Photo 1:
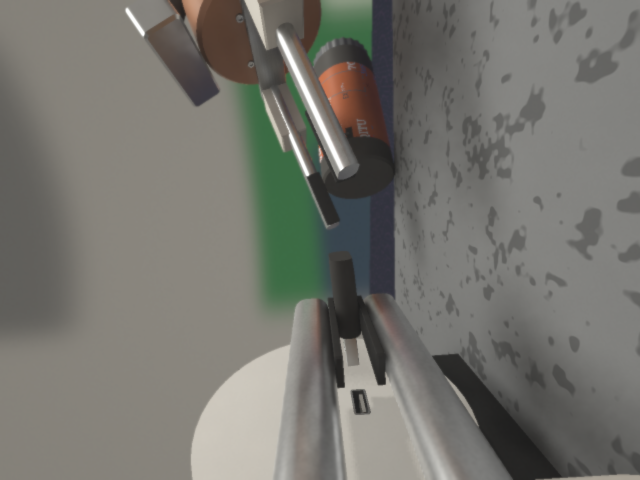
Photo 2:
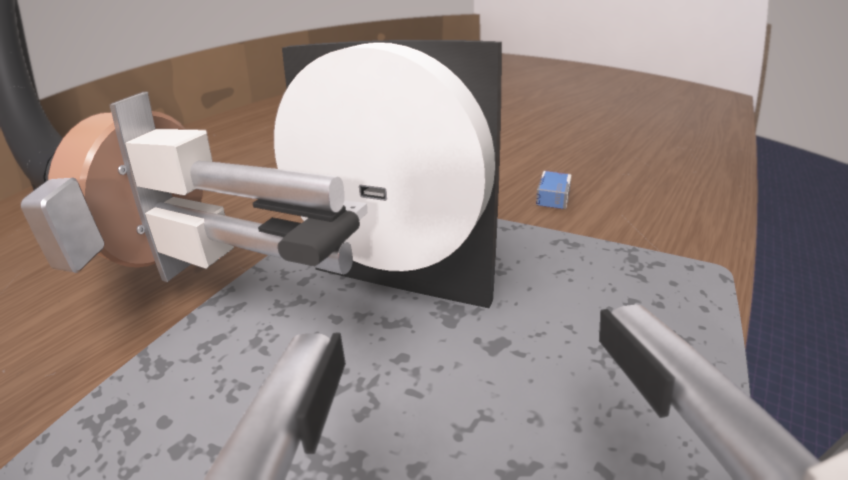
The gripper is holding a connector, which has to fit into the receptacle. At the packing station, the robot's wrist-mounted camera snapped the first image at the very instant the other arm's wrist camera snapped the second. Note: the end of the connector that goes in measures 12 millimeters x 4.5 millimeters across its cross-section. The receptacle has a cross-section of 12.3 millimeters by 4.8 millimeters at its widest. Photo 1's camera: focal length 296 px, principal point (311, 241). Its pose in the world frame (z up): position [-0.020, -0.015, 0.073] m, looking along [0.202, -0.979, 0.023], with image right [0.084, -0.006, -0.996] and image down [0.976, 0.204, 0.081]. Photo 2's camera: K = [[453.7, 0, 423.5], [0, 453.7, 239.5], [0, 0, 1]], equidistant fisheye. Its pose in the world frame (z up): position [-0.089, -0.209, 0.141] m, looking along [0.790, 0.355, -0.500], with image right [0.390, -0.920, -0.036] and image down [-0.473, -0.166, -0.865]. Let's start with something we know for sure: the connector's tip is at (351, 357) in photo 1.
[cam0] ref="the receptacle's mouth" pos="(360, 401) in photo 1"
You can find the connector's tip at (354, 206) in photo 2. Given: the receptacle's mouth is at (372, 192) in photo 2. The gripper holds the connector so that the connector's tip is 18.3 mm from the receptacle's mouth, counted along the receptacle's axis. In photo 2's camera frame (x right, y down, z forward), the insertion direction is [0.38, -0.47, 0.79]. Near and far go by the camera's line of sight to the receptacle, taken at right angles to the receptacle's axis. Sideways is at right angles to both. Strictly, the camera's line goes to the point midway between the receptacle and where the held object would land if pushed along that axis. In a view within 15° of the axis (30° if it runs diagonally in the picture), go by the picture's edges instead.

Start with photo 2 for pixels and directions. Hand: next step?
Swing the connector's back end 4° further from the camera, pivoting on its tip. Shift the connector 1 mm toward the bottom of the picture and 3 mm further from the camera. Then slide it straight in.
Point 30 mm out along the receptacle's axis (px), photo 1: (355, 331)
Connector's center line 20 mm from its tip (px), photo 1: (345, 308)
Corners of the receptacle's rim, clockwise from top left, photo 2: (360, 185), (385, 189), (385, 199), (361, 195)
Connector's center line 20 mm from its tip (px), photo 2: (328, 227)
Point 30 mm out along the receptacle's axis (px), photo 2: (336, 223)
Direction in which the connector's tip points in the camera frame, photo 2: [0.34, -0.44, 0.83]
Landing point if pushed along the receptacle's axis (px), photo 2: (375, 188)
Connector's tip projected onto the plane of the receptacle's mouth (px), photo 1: (354, 398)

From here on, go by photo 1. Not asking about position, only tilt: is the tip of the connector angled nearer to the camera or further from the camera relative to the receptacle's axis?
Nearer

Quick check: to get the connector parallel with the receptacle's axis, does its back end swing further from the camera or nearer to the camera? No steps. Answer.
Nearer
